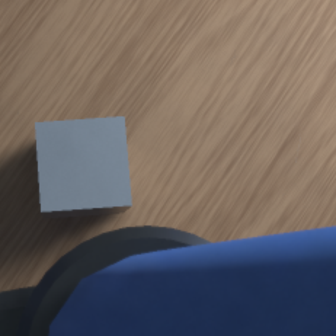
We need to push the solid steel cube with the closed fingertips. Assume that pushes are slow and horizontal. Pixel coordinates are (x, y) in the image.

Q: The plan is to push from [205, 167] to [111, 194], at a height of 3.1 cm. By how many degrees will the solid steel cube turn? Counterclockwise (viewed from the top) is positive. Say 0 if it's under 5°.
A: -18
